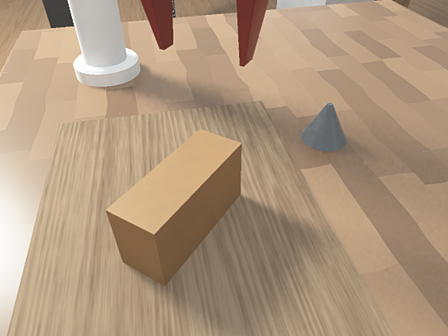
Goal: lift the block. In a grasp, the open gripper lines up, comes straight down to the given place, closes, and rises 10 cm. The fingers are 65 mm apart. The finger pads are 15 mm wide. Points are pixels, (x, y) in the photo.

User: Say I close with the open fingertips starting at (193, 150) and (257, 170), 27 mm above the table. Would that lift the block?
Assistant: Yes
